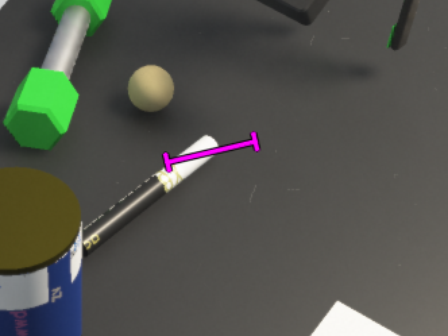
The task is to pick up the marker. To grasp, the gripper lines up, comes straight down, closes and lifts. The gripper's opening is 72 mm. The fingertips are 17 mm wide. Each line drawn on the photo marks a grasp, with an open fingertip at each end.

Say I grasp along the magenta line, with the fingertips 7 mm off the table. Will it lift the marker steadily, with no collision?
No
